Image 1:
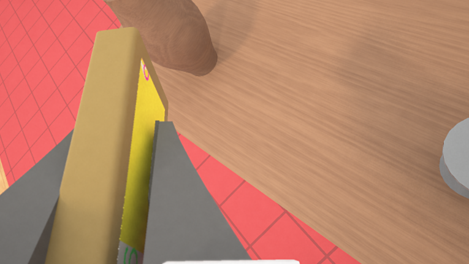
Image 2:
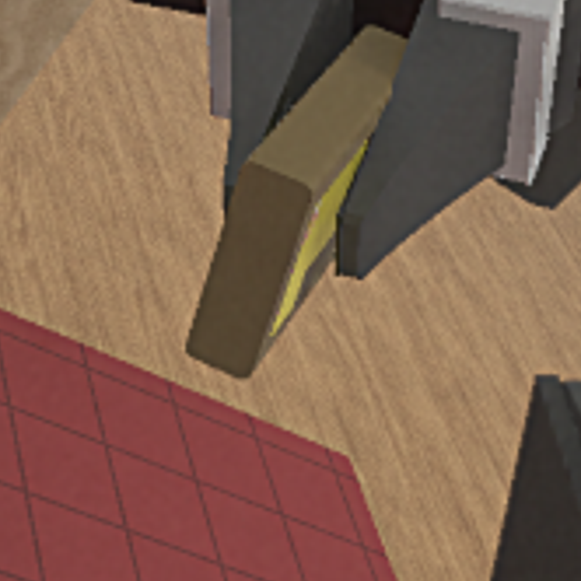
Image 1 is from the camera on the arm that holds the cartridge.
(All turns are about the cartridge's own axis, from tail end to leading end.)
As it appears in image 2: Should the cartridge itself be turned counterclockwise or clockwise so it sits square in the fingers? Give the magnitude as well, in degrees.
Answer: counterclockwise, 11 degrees

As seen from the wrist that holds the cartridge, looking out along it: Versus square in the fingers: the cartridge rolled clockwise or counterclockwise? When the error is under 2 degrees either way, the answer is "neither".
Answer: counterclockwise

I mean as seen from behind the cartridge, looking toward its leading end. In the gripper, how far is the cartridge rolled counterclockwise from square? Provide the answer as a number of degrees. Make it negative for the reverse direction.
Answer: 11

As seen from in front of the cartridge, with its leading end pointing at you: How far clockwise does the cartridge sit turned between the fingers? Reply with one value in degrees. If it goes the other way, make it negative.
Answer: 11
